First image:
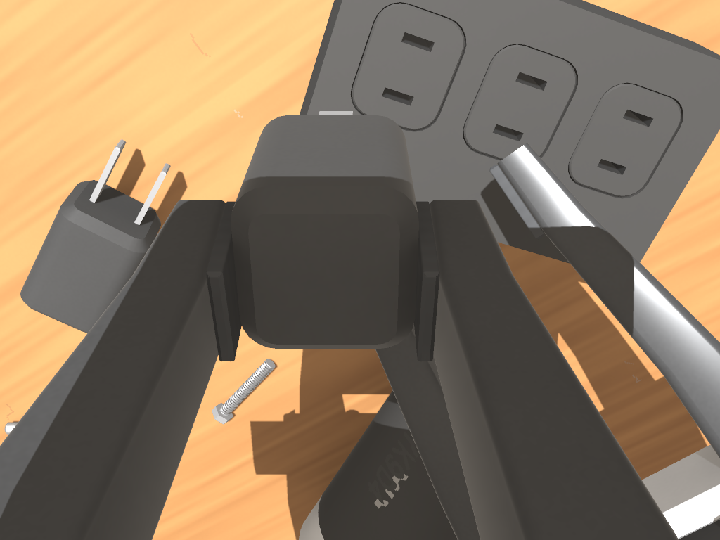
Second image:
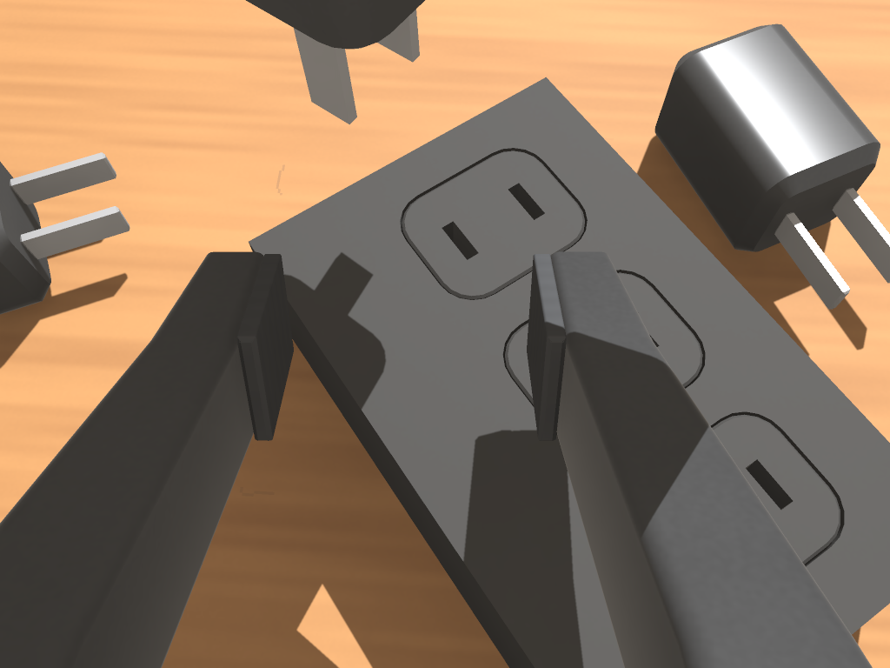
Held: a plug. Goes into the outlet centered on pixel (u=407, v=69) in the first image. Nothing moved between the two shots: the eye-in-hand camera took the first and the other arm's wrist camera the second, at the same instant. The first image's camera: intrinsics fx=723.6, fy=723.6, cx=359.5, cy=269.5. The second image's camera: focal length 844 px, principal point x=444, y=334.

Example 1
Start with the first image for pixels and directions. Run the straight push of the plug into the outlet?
Not yet. Twist the plug 18.7 degrees clockwise, as seen from its rear end. Move the plug 17.1 mm right and 4.7 mm towards the camera. Then guide it straight in.
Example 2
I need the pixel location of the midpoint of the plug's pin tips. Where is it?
x=336, y=146
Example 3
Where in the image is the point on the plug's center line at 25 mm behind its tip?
x=332, y=197
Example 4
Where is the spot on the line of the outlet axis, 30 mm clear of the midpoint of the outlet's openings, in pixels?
x=422, y=111
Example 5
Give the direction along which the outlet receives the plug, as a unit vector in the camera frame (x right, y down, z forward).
[-0.03, -0.50, 0.87]
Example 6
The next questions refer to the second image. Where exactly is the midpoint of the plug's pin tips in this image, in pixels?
x=366, y=80
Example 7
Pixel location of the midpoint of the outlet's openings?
x=493, y=220
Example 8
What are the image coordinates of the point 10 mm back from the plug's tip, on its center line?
x=357, y=19
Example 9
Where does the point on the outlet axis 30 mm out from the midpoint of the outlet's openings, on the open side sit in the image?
x=503, y=89
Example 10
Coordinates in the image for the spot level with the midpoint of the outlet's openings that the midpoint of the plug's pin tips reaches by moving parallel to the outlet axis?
x=383, y=201
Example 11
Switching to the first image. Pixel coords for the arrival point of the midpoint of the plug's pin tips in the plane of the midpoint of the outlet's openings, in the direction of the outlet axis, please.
x=336, y=104
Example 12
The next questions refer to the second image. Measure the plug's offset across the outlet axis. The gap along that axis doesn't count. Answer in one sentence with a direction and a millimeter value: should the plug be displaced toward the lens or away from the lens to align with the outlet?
It should be displaced 4.2 mm toward the lens.
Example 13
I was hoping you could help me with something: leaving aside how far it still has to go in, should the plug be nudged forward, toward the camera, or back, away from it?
forward
